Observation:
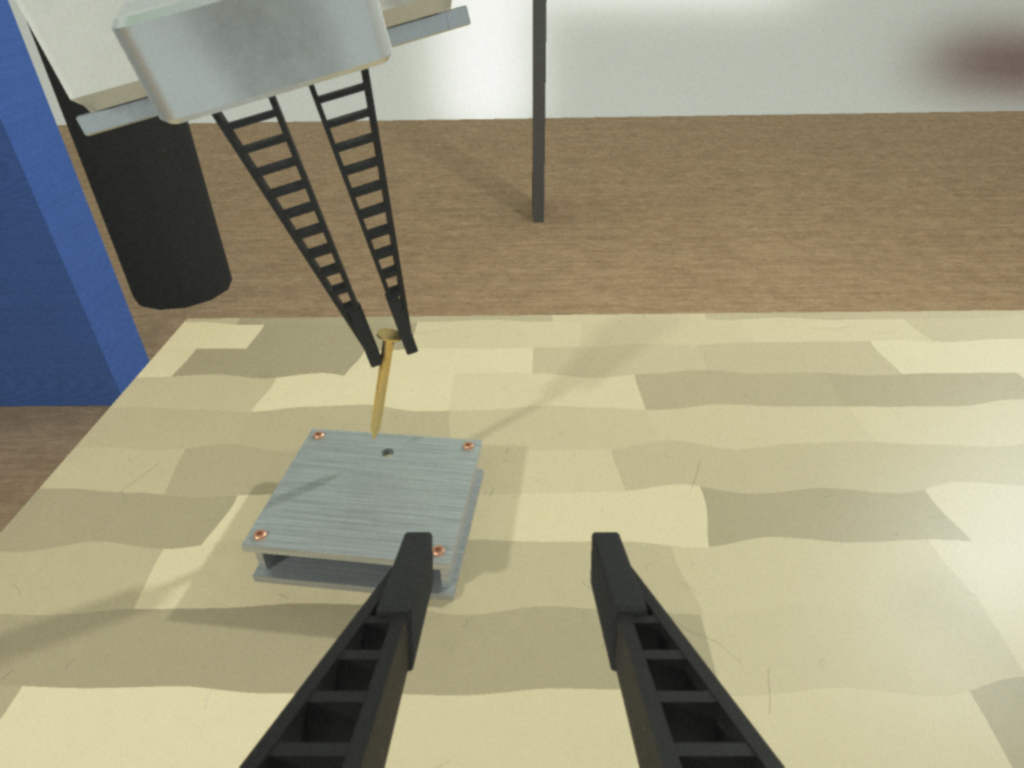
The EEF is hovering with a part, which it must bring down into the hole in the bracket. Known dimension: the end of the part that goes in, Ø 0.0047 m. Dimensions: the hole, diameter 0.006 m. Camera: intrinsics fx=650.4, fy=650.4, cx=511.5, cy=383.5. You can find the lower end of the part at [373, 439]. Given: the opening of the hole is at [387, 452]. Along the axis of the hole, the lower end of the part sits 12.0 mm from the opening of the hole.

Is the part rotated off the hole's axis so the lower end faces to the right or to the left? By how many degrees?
15 degrees left
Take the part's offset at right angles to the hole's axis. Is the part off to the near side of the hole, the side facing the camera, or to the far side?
near
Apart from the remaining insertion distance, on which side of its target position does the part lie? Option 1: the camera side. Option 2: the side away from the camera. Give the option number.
1
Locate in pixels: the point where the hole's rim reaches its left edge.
[381, 453]
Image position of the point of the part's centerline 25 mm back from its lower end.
[380, 392]
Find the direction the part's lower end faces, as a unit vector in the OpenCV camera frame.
[-0.23, 0.85, 0.48]
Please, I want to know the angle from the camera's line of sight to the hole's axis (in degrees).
51
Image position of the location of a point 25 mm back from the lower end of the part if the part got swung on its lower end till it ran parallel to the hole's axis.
[365, 394]
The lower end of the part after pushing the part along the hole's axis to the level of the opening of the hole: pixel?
[377, 459]
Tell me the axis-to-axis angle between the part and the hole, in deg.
15
